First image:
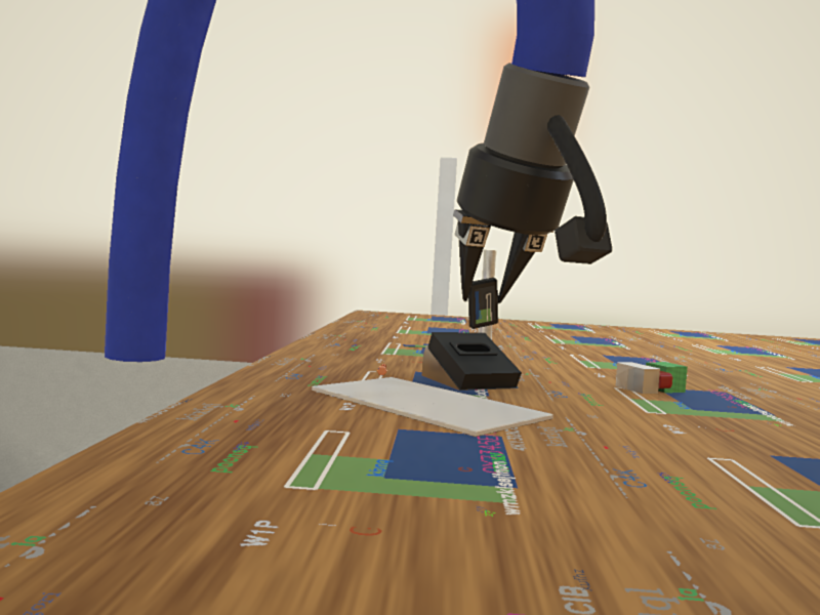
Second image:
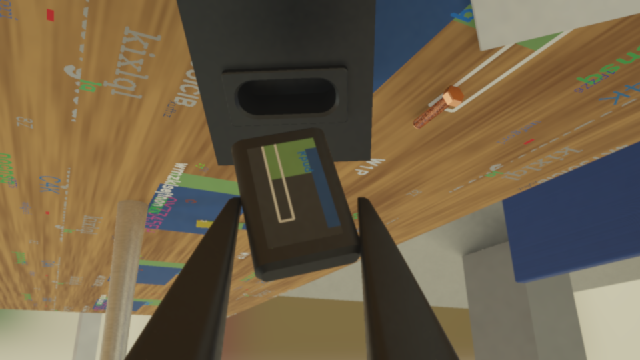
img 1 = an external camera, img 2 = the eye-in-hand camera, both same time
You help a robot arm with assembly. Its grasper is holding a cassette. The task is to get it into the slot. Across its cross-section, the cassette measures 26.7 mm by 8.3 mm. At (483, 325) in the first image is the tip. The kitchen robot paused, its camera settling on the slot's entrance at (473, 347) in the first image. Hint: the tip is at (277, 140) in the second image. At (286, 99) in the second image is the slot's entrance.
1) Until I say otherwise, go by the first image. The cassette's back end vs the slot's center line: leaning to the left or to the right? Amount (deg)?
17.2 degrees left
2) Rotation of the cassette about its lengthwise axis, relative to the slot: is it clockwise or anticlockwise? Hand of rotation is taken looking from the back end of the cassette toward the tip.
clockwise
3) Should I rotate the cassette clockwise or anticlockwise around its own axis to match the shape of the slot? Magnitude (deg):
2.6 degrees anticlockwise
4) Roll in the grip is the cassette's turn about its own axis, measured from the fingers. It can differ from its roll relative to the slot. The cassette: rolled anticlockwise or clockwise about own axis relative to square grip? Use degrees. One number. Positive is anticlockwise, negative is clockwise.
-1.2
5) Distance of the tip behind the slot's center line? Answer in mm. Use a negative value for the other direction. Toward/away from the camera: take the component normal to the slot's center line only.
-1.3
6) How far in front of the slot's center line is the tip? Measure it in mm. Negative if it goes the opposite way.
1.3
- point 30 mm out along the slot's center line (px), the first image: (483, 317)
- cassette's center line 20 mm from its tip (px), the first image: (483, 303)
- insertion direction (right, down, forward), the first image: [-0.23, 0.88, 0.42]
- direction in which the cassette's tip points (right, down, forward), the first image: [0.06, 0.93, 0.36]
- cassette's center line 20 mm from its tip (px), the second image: (292, 196)
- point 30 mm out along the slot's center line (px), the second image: (281, 161)
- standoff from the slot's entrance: 23.6 mm
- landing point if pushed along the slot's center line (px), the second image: (281, 92)
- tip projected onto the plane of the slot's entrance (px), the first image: (476, 348)
